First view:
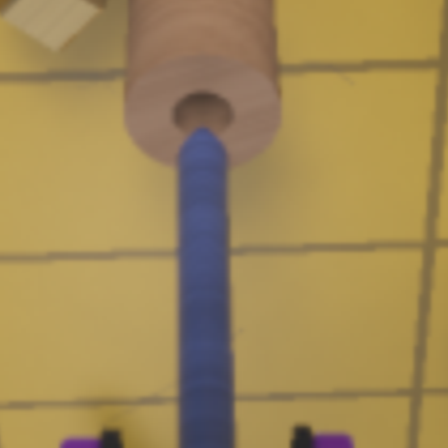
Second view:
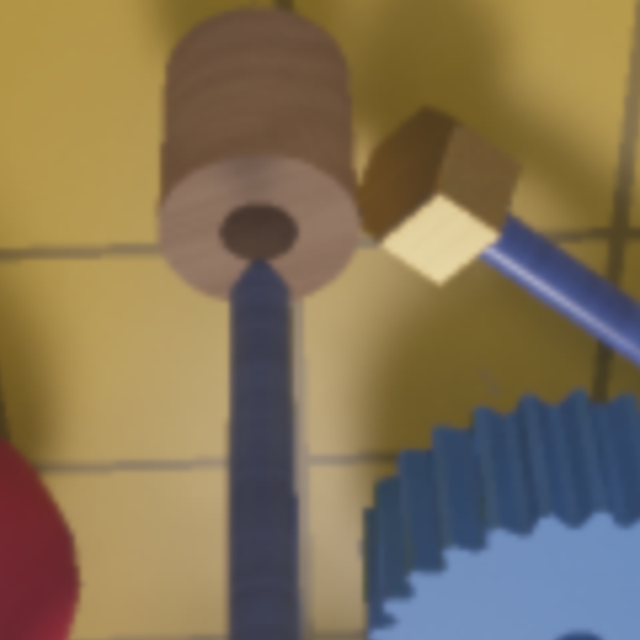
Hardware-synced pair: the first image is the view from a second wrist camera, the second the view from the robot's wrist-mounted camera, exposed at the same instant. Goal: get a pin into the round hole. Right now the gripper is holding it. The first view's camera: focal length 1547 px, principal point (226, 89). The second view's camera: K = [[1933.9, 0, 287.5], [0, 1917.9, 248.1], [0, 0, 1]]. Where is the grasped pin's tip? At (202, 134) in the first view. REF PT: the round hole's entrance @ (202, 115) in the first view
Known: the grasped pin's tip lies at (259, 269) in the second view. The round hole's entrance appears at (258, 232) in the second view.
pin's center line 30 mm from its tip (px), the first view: (205, 359)
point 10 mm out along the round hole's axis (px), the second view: (259, 315)
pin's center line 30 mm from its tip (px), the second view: (263, 552)
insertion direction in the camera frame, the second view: [-0.02, -0.67, 0.74]
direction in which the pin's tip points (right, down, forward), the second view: [-0.02, -0.67, 0.74]
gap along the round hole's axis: 4 mm
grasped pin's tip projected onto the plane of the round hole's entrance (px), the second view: (259, 239)
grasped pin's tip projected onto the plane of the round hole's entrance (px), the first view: (202, 110)

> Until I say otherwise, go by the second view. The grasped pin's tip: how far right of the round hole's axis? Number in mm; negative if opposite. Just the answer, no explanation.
0
